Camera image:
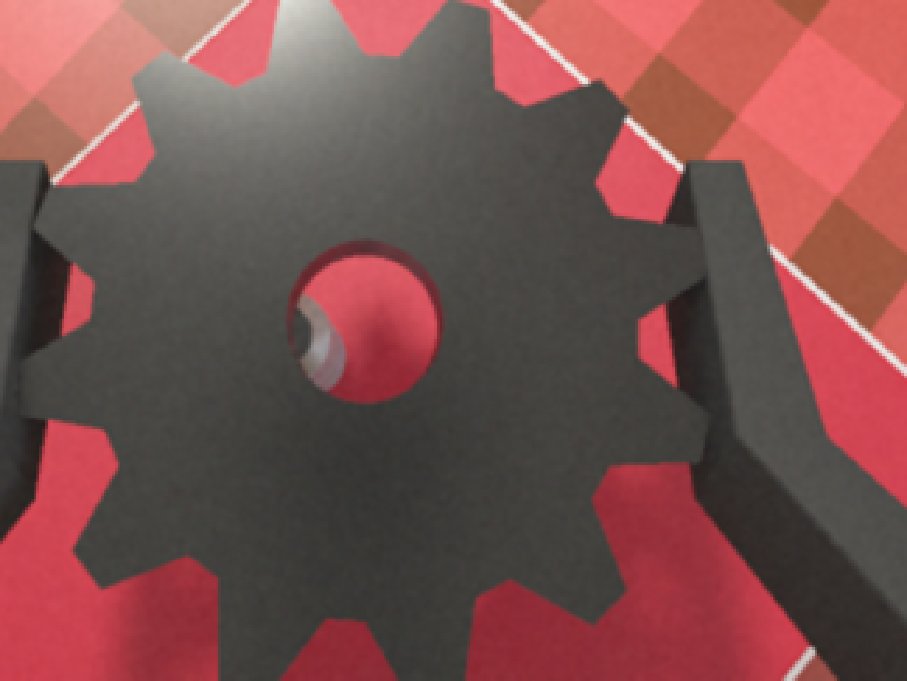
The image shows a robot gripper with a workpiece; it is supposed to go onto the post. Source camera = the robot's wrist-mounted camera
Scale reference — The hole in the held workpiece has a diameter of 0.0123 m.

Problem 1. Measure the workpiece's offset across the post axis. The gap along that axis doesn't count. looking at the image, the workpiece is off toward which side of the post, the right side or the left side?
the right side
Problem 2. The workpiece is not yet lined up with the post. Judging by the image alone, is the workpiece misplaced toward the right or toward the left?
Toward the right
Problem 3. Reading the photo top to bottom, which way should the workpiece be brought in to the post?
Toward the top
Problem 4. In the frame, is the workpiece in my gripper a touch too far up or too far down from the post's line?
down
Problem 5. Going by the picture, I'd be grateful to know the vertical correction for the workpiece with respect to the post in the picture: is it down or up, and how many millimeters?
Up, 1 mm
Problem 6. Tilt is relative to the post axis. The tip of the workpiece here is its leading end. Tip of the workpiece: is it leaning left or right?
Left.
